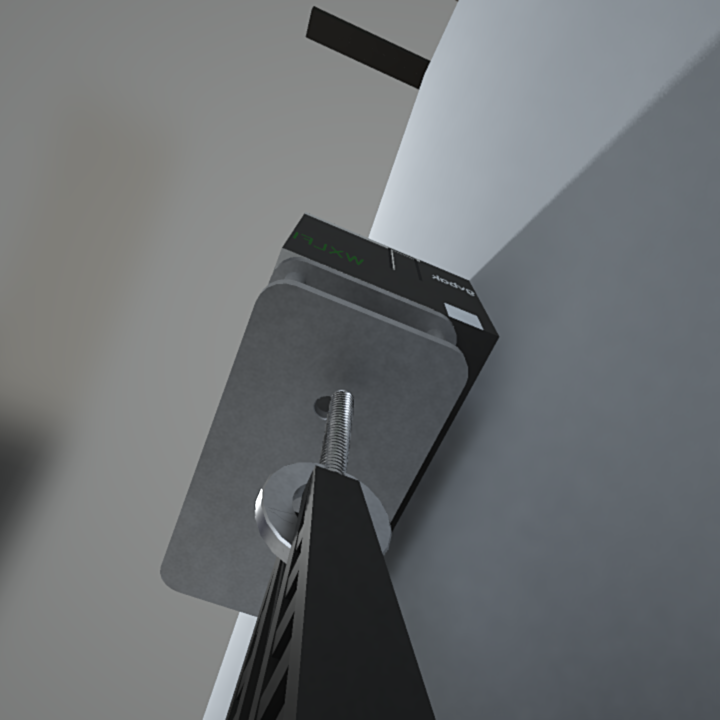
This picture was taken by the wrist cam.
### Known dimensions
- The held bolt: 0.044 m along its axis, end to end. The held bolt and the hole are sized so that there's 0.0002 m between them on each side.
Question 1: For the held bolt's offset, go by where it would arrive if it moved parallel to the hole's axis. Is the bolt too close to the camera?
Yes.

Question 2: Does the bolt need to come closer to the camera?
No.

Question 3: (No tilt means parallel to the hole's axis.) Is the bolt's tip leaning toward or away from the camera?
It's leaning toward the camera.

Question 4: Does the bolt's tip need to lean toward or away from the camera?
It needs to lean away from the camera.

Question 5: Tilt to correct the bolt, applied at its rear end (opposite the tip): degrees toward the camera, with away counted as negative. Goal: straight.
4°

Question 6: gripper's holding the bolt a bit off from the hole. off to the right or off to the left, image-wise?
to the right

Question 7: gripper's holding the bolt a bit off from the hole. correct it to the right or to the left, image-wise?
to the left
